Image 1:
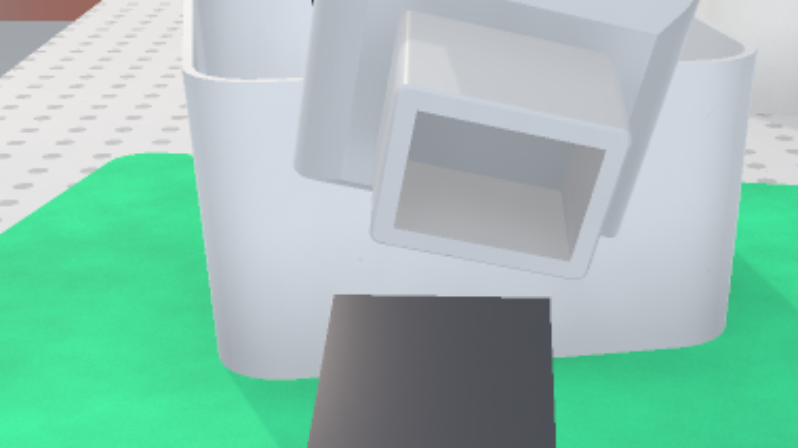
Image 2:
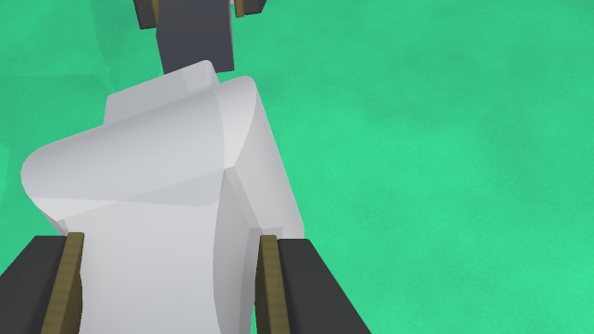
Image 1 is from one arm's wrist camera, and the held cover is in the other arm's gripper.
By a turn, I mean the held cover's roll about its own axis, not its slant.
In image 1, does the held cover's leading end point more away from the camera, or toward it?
toward

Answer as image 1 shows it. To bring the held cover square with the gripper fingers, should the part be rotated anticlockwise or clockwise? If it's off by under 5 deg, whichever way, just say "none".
anticlockwise
